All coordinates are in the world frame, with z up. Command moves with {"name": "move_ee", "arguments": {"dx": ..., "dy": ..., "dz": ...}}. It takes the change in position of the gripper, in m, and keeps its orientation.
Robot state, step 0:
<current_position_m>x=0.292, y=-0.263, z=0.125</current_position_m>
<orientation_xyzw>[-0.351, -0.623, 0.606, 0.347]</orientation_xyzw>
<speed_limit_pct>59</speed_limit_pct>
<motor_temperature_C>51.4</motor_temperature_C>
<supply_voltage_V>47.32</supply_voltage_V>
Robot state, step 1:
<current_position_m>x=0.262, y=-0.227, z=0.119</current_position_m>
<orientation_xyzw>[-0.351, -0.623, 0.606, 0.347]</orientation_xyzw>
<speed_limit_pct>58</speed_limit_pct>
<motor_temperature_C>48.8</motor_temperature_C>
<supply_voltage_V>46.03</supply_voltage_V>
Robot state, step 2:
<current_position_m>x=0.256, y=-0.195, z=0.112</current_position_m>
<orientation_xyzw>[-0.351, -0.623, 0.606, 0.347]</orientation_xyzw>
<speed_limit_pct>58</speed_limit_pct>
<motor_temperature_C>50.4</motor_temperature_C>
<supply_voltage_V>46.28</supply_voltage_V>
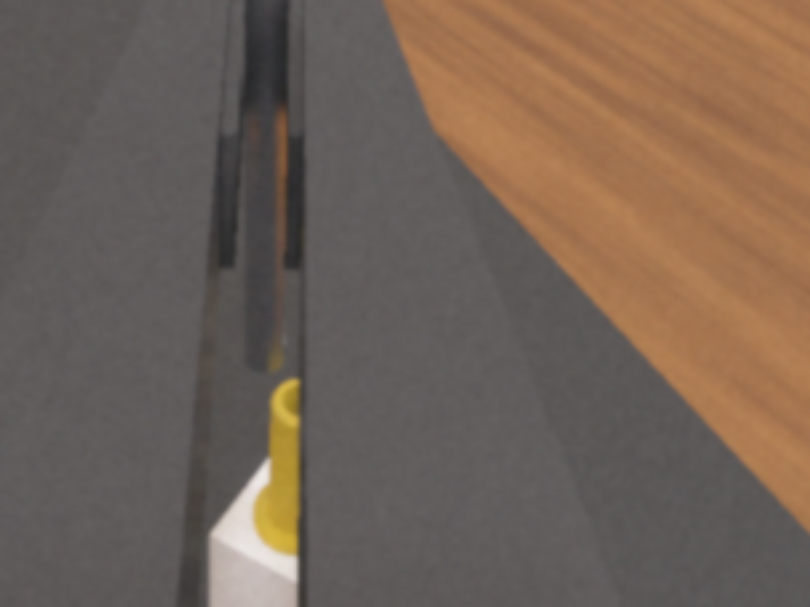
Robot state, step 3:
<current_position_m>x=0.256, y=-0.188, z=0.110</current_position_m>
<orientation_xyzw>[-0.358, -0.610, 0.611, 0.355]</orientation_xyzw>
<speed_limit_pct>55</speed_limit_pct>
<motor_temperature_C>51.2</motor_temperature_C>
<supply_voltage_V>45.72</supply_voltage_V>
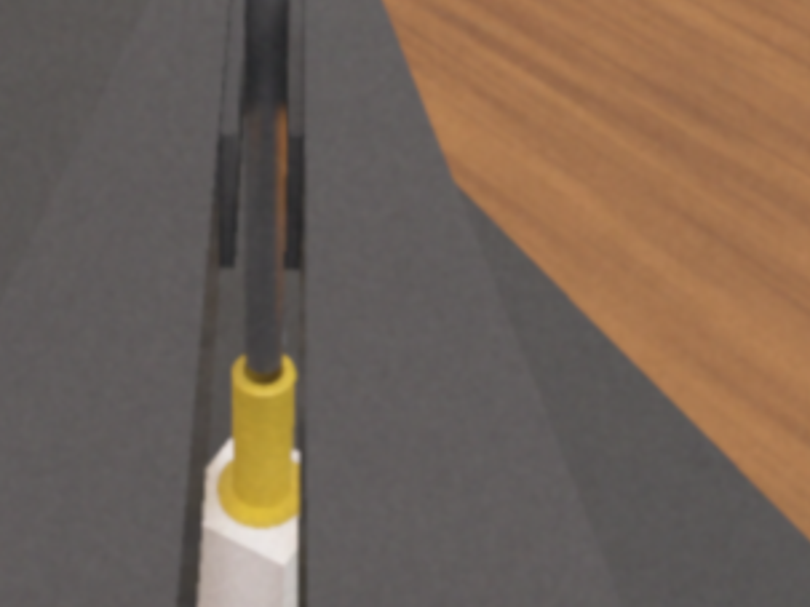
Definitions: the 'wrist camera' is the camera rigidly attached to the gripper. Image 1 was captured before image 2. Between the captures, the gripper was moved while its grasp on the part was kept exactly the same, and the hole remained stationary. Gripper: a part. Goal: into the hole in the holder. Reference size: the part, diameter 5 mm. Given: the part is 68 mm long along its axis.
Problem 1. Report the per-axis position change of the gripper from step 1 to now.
x=-0.006, y=0.039, z=-0.009

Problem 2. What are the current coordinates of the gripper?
x=0.256, y=-0.188, z=0.110

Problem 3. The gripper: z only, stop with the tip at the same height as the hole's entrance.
{"name": "move_ee", "arguments": {"dx": 0.000, "dy": 0.000, "dz": -0.002}}
